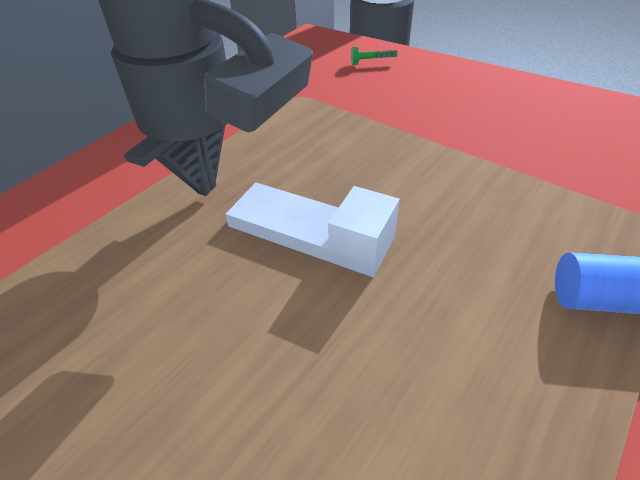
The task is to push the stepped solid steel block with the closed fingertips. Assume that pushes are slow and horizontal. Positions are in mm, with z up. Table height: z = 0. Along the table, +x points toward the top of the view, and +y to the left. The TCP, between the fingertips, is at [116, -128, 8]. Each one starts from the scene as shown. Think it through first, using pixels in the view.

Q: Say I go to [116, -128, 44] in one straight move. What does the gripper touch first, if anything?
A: Path of the gripper's tip: [207, 189] to [196, 150]
Height above the table: 8 mm to 44 mm
Nothing is in the way.
Answer: Nothing

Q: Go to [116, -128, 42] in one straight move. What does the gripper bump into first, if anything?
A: Path of the gripper's tip: [207, 189] to [197, 153]
Height above the table: 8 mm to 42 mm
Nothing is in the way.
Answer: Nothing
